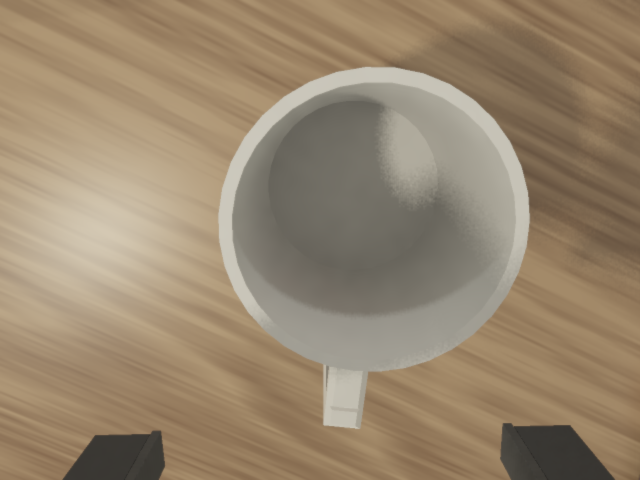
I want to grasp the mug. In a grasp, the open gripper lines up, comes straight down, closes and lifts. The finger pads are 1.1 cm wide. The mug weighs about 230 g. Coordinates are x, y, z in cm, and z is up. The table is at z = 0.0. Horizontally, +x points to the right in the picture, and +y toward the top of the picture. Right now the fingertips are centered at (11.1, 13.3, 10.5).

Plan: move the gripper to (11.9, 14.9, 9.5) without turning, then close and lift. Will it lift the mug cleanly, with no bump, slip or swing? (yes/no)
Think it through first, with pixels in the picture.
Open fingertips: (201, 372) and (520, 365)
Their height above the table: 9.5 cm
Way in: clear.
Between the pads: nothing. They close 0.4 cm short of it.
Answer: no

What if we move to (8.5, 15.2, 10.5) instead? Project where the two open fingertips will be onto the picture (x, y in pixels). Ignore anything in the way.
(55, 384) and (402, 376)

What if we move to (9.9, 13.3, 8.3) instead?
(147, 399) and (433, 393)

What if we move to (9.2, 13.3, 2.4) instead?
(179, 323) and (384, 318)

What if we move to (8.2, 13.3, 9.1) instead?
(78, 416) and (381, 409)

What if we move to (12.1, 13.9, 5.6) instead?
(233, 345) and (479, 339)
